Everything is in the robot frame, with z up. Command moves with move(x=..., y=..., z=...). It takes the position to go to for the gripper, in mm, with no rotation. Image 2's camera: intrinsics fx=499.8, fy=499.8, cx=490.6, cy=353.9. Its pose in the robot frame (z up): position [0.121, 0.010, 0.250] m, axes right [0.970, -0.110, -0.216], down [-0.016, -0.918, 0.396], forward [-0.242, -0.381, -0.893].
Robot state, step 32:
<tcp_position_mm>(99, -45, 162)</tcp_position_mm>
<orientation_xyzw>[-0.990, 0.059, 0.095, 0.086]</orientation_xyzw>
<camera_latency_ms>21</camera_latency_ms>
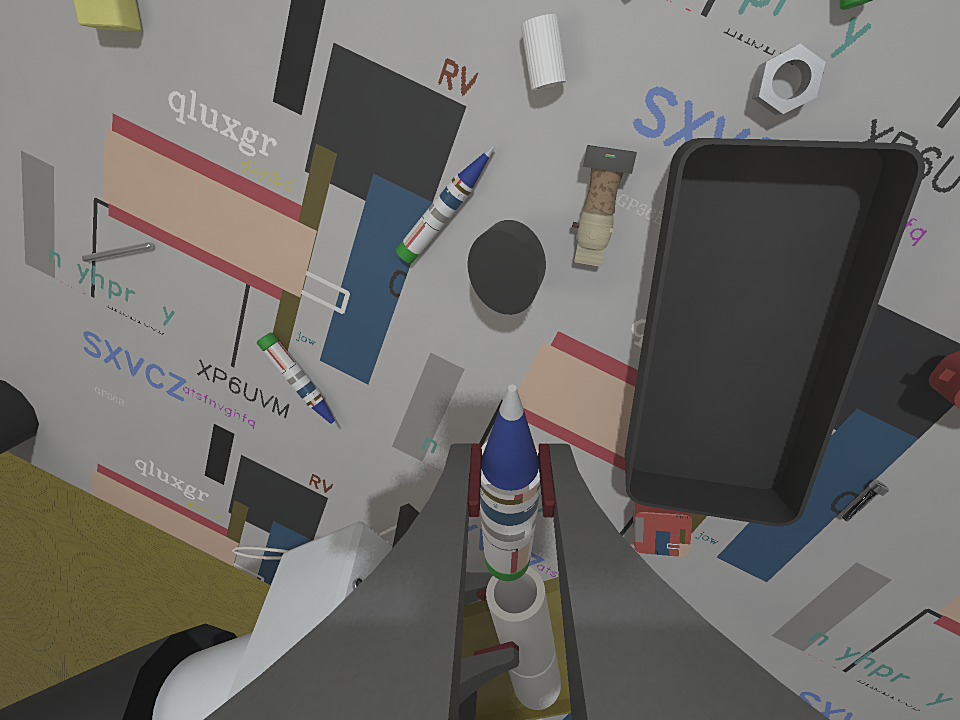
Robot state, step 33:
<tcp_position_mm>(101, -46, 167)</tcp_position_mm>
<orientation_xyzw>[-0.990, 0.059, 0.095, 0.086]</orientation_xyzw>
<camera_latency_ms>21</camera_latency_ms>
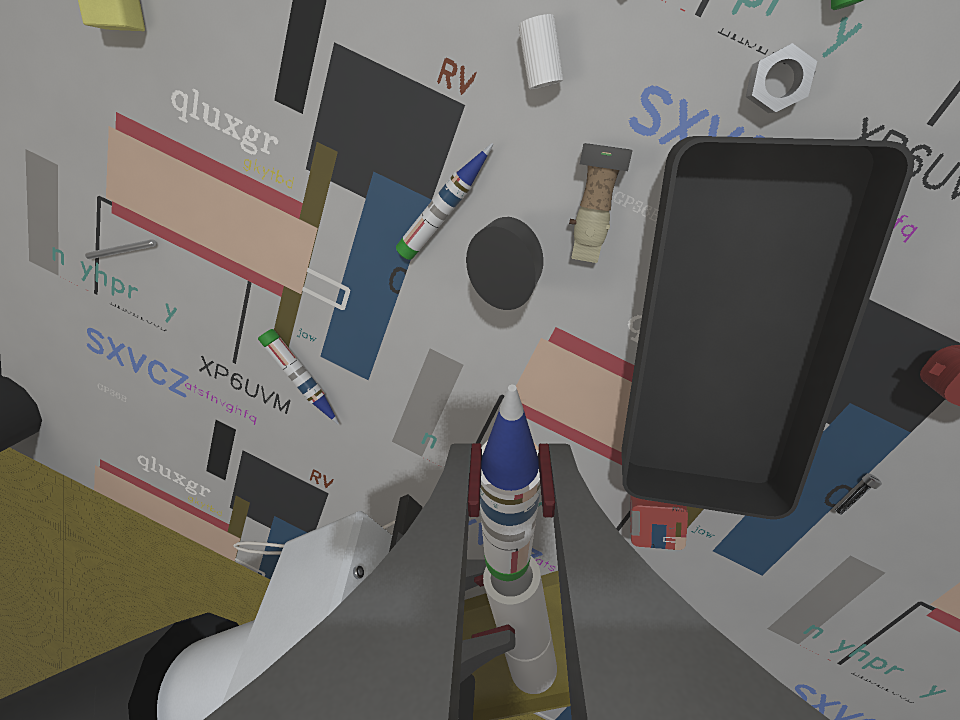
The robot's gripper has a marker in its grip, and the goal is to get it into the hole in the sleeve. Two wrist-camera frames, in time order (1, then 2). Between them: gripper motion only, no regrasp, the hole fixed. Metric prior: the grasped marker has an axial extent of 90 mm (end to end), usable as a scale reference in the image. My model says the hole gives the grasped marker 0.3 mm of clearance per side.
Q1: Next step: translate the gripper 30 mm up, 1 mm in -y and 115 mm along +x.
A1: move(x=216, y=-47, z=197)

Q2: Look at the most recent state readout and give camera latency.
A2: 21 ms
